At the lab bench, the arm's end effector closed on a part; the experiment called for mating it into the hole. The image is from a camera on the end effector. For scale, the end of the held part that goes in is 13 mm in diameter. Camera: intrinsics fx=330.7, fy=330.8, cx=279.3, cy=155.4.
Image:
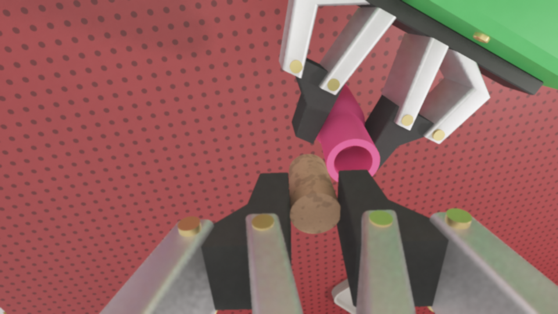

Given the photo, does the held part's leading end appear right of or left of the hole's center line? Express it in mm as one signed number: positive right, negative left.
-15

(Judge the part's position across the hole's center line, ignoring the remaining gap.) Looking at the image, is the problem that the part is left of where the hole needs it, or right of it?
It's left of it.

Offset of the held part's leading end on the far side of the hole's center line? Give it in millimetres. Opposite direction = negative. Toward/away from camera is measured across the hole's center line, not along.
-7

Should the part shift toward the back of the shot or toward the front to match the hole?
Toward the back
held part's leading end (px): (307, 170)
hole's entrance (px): (353, 162)
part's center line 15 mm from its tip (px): (312, 197)
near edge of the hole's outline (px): (349, 146)
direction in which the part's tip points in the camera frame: [-0.02, -0.49, 0.87]
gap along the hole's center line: 8 mm
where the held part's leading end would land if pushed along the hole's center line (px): (305, 157)
